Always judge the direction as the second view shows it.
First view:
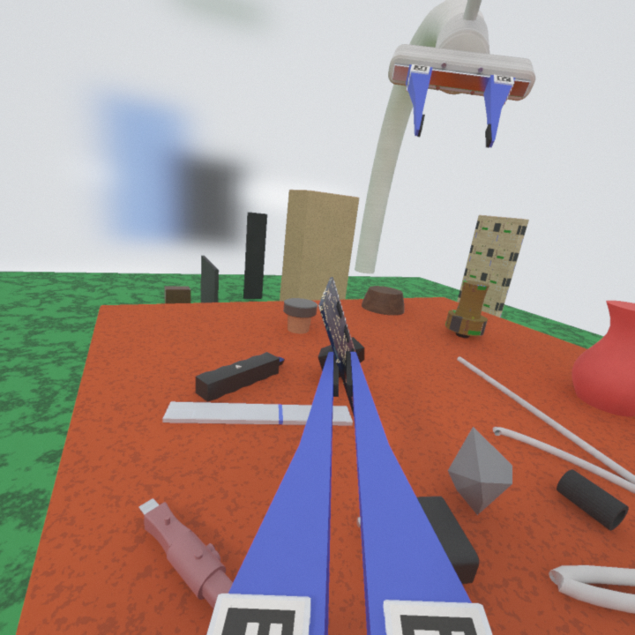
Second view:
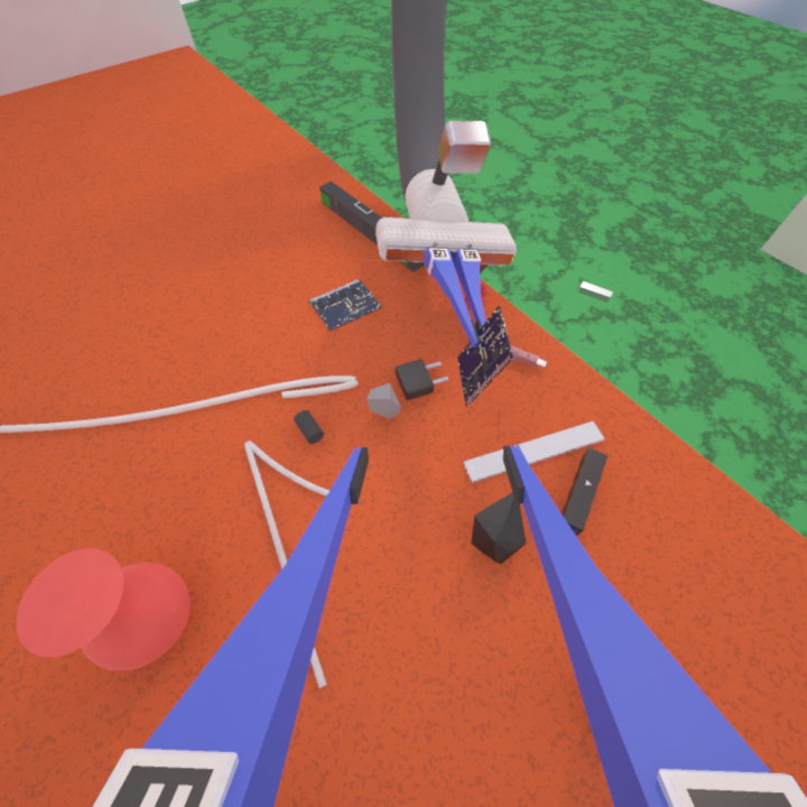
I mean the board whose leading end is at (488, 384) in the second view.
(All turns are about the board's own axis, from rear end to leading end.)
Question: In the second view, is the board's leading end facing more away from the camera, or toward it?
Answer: toward

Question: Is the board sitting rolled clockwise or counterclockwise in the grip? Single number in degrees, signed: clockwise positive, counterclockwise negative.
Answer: 15
